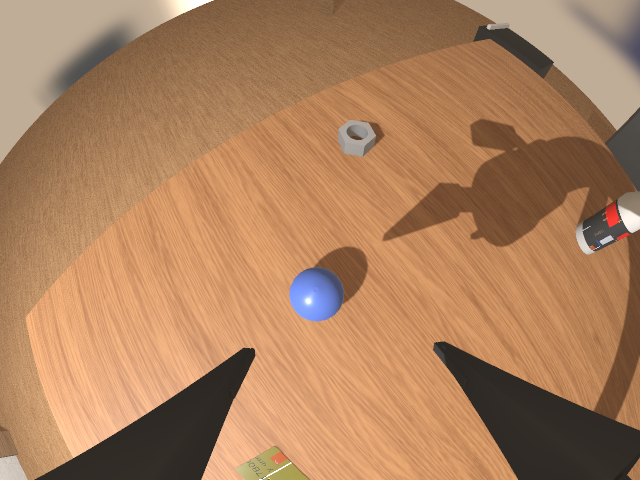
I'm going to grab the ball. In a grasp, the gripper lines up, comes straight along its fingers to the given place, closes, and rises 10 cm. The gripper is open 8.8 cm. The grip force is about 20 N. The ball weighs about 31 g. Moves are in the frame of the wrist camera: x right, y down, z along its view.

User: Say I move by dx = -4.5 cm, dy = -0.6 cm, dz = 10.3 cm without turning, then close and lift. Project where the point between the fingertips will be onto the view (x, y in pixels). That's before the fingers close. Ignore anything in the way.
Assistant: [282, 296]

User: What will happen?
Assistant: A finger hits the ball on the way in.

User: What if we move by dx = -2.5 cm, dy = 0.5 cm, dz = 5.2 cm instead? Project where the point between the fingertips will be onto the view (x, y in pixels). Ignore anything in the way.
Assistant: [301, 328]

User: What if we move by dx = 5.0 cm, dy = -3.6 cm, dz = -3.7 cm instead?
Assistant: [493, 287]
